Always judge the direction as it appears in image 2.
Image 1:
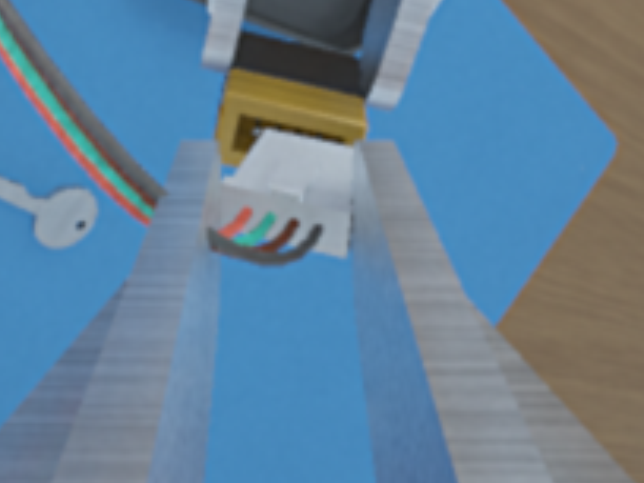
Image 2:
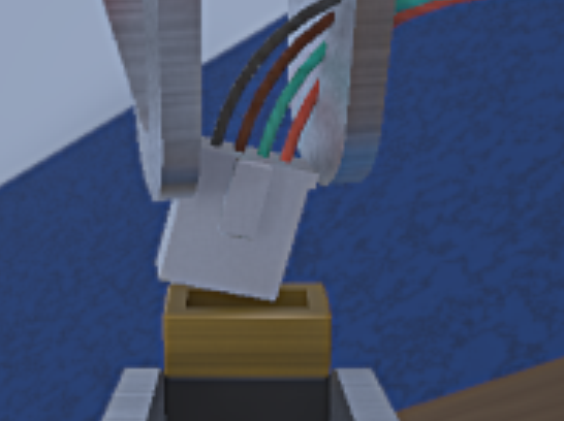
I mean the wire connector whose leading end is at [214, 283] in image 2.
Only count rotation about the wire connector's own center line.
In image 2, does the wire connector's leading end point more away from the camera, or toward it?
Away
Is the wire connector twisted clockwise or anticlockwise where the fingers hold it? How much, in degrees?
5° clockwise
